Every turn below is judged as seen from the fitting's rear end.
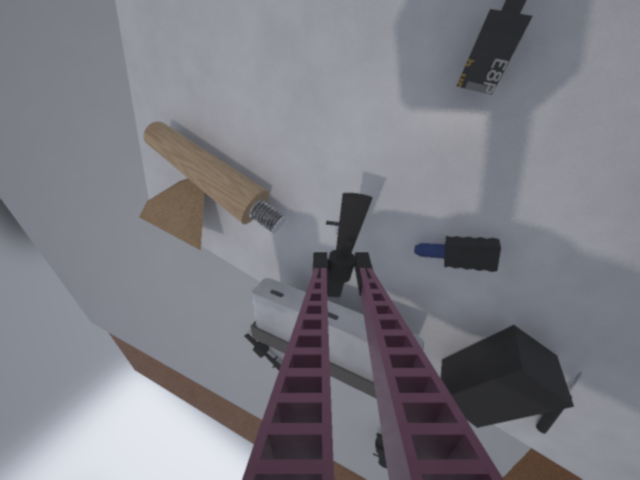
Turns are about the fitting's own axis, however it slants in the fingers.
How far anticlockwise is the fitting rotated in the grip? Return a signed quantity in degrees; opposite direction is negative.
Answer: 0
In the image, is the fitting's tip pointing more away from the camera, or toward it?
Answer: Away
